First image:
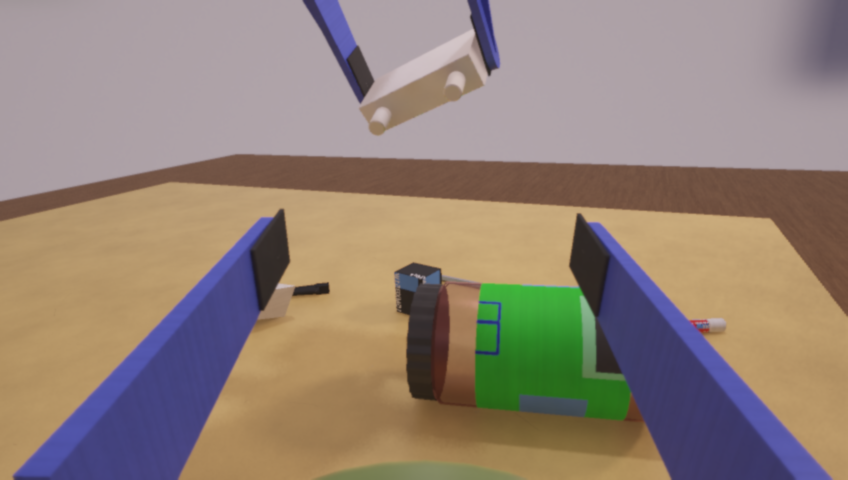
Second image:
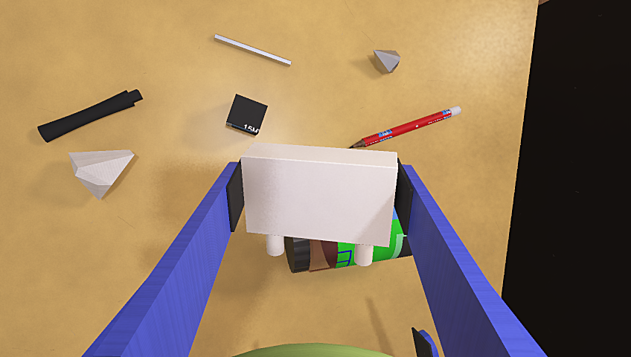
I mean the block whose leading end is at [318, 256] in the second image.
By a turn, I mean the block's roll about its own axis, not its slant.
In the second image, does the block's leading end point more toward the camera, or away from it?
Away
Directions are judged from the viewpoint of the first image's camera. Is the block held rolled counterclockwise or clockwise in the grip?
Counterclockwise
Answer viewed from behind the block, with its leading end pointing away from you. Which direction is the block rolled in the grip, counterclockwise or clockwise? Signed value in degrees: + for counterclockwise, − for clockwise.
-9
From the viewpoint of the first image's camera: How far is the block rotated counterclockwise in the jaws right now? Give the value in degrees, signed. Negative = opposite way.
9
